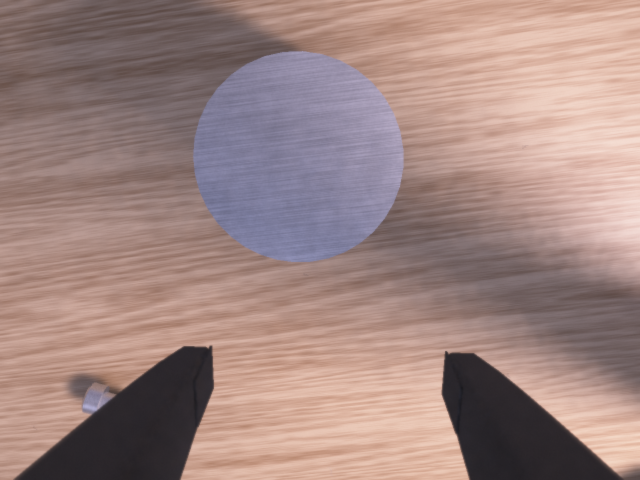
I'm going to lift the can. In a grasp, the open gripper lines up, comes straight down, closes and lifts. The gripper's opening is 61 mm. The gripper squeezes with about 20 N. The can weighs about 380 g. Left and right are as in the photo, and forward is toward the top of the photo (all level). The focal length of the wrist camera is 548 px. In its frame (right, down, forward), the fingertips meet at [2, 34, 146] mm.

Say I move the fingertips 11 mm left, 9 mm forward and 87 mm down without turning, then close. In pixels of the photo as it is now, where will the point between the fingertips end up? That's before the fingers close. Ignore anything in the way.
[303, 246]

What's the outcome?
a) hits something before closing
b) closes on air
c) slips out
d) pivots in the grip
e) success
c
